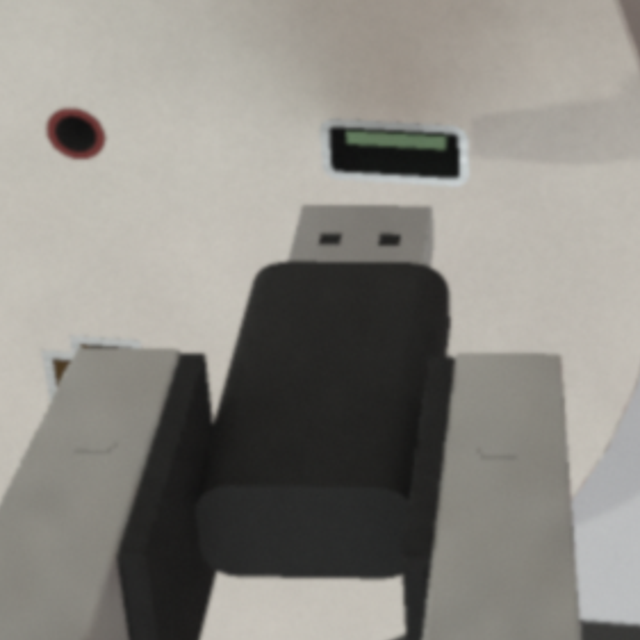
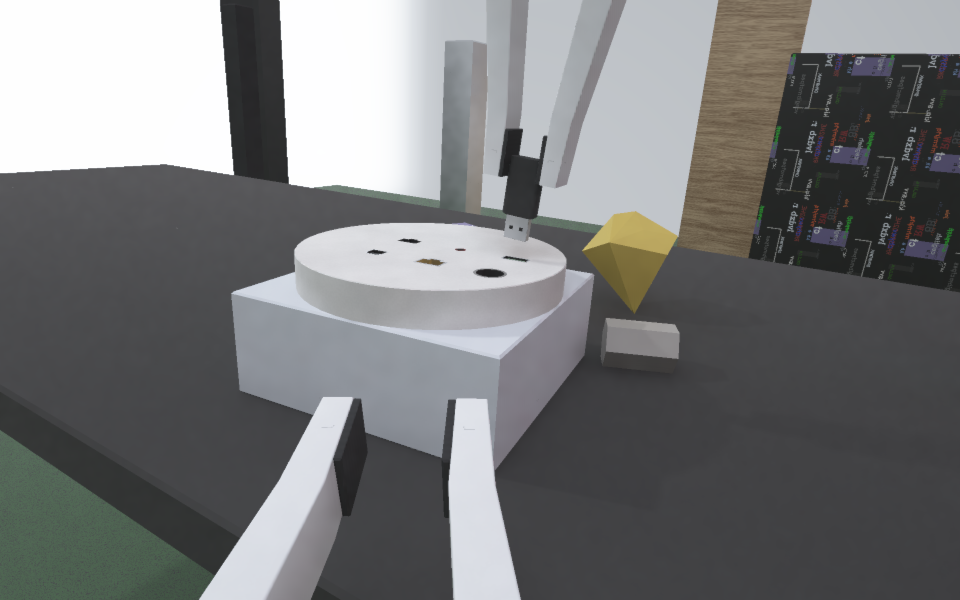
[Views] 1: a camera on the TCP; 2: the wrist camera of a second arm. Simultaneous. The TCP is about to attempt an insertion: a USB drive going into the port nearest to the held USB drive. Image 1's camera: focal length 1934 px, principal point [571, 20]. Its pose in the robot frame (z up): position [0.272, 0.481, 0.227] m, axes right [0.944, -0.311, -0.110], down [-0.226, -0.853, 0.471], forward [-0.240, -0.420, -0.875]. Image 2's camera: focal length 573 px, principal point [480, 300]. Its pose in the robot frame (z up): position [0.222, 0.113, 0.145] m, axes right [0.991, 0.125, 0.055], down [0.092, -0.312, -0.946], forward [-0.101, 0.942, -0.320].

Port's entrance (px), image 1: [394, 152]
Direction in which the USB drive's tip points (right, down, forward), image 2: [-0.13, 0.92, 0.36]
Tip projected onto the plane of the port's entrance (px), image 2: [514, 259]
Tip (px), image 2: [515, 238]
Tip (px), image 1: [368, 224]
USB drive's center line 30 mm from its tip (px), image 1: [325, 442]
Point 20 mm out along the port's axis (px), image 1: [351, 274]
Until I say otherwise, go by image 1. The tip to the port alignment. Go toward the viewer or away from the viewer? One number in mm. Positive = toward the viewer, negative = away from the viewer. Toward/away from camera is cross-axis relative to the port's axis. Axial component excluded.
1.1
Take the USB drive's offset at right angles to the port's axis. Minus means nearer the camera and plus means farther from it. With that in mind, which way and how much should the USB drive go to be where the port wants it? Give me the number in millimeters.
-1.1 mm
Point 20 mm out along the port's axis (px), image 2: [518, 220]
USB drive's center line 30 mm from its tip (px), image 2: [525, 178]
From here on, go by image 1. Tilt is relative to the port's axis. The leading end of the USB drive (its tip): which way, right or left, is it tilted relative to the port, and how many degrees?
Left, 5°
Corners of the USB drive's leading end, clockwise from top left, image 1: [301, 202], [432, 204], [434, 245], [304, 243]
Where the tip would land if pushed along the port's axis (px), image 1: [390, 161]
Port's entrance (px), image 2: [515, 259]
